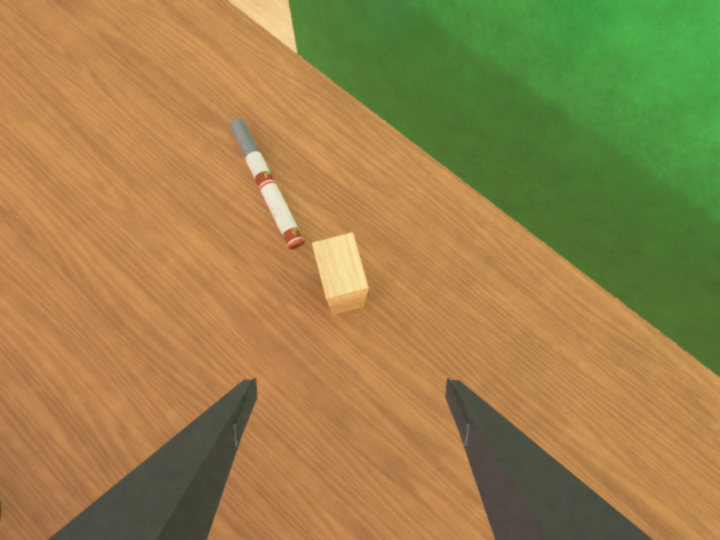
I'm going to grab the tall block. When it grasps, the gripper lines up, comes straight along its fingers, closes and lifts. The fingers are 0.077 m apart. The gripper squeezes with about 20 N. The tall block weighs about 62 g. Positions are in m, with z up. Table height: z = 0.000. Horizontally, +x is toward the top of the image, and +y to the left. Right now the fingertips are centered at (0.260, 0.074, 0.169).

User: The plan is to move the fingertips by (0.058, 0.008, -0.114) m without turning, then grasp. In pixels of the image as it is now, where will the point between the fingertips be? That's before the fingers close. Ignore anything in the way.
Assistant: (340, 295)

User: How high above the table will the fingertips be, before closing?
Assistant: 0.055 m

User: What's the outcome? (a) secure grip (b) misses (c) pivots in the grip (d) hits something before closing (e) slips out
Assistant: a

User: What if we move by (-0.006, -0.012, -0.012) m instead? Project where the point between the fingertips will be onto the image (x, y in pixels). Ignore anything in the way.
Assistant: (379, 398)

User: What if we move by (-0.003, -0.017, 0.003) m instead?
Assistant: (394, 395)

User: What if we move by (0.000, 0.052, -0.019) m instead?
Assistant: (238, 384)

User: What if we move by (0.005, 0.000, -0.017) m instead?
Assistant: (351, 373)
